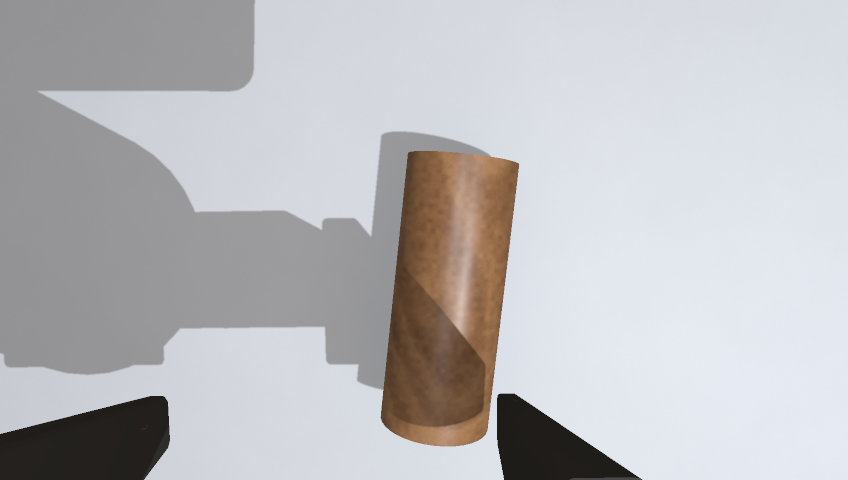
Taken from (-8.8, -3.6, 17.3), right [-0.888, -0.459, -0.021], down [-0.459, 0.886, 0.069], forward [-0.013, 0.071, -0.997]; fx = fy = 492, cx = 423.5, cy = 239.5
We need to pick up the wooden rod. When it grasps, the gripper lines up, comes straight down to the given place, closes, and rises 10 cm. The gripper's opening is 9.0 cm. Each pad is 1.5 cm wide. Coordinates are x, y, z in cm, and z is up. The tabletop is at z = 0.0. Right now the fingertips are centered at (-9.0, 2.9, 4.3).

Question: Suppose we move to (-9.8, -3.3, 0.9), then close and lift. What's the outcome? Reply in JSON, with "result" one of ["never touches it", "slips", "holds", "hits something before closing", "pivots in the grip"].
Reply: {"result": "holds"}

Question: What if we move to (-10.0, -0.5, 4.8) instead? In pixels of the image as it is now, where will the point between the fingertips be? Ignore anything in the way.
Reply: (422, 331)

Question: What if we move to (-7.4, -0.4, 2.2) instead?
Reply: (347, 275)

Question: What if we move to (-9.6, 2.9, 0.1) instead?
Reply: (370, 376)
